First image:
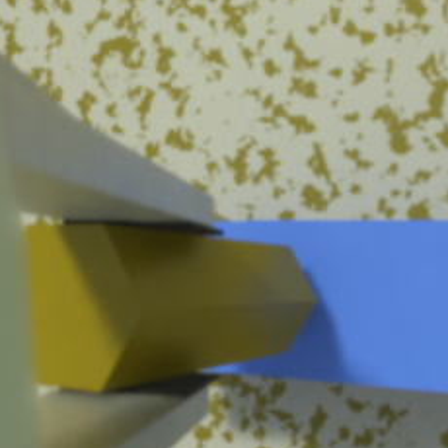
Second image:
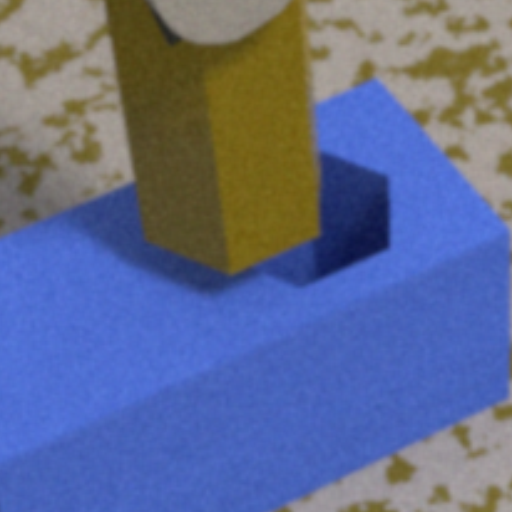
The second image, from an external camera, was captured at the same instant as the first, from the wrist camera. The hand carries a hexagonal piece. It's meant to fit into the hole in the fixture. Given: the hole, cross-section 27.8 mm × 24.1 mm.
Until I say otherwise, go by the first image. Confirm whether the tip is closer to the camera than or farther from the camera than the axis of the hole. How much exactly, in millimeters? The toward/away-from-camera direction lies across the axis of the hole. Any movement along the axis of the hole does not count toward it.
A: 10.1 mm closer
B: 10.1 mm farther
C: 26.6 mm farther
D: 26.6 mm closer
A
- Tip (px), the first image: (260, 298)
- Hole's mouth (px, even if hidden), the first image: (234, 296)
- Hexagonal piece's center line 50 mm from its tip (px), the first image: (138, 303)
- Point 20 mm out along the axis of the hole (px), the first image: (194, 298)
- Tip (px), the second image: (233, 202)
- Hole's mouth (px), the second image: (302, 214)
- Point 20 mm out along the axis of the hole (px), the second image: (292, 104)
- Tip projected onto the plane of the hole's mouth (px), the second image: (238, 243)
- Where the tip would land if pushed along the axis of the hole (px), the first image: (274, 297)
